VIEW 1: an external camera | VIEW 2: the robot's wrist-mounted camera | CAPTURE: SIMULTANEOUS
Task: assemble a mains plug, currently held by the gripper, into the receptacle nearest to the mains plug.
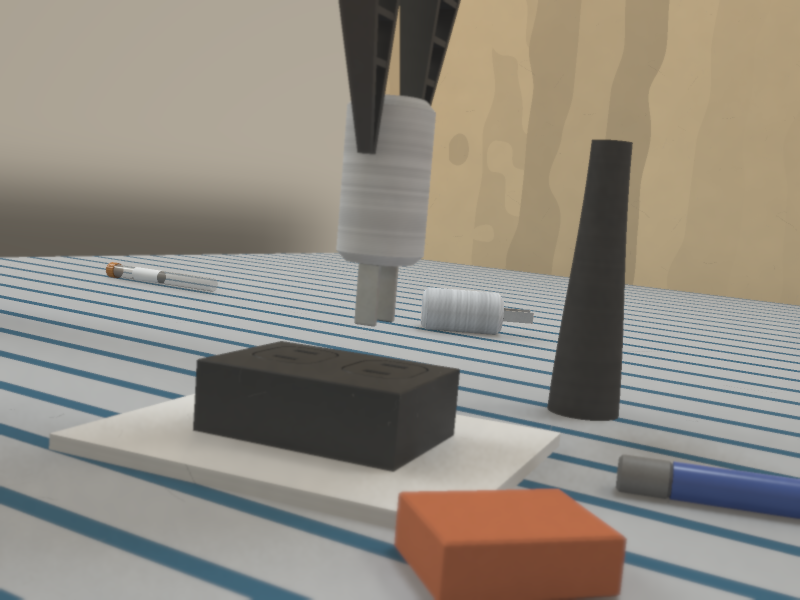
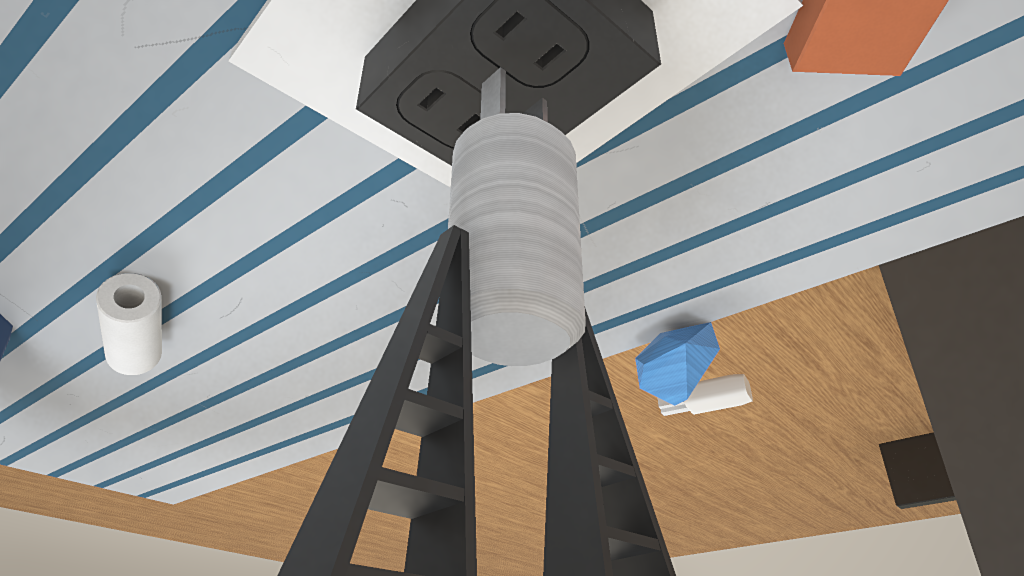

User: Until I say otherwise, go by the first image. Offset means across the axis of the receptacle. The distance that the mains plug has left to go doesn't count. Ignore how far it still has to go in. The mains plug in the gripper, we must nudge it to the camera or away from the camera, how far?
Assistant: To the camera, 2.3 mm.
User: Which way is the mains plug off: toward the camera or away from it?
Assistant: Away from the camera, 2.3 mm.
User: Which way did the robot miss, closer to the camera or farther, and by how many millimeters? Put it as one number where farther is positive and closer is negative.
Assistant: +2.3 mm
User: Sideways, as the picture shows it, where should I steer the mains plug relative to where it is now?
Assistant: Further right
